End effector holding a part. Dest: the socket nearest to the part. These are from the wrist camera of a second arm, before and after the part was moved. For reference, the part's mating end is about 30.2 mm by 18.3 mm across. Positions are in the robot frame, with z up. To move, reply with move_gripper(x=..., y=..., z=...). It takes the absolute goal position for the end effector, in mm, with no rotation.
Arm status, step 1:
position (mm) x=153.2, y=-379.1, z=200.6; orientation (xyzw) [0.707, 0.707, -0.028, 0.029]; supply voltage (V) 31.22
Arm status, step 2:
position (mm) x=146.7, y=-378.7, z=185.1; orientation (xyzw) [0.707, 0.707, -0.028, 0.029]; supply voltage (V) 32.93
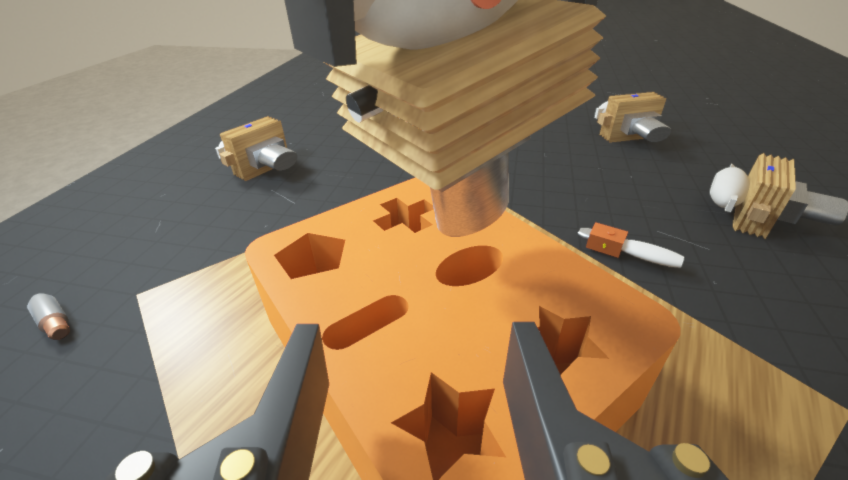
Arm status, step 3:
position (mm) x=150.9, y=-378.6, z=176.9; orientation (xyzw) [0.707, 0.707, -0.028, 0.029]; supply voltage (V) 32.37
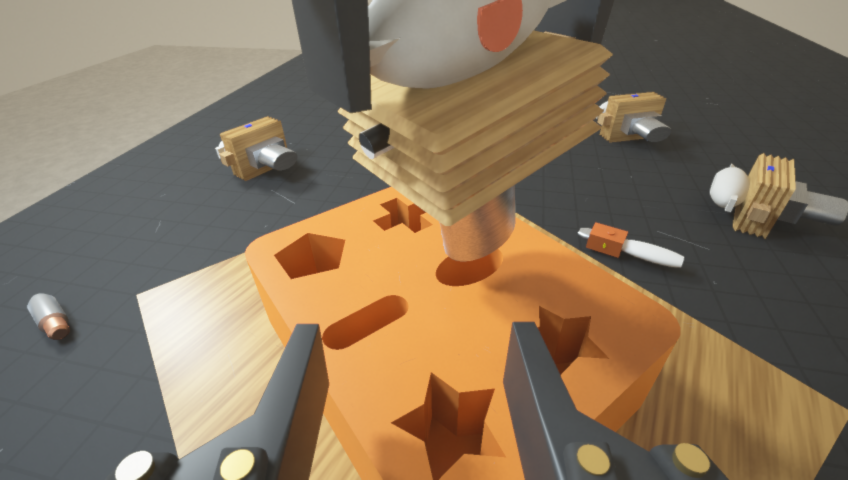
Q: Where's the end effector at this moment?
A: x=150.9, y=-378.6, z=176.9
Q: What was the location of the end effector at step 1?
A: x=153.2, y=-379.1, z=200.6
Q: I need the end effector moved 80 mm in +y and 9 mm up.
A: move_gripper(x=150.9, y=-298.6, z=185.9)
